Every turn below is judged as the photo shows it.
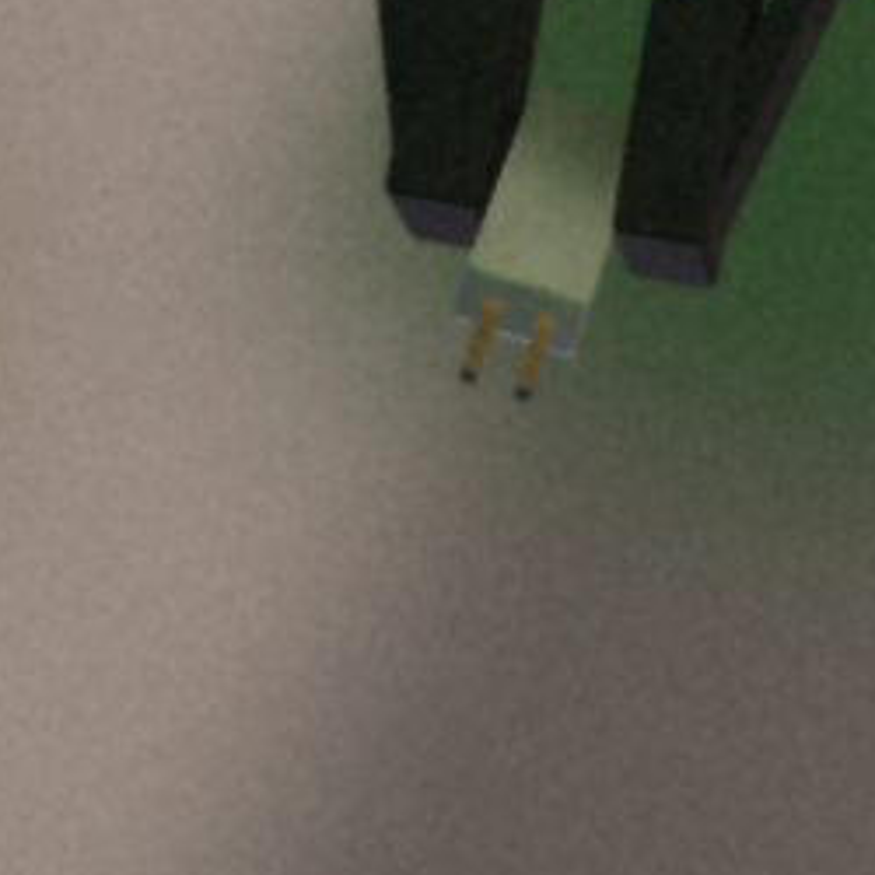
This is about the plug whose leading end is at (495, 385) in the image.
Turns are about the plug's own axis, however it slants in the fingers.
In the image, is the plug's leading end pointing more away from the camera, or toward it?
Toward

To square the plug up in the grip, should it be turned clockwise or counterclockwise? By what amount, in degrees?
12 degrees counterclockwise
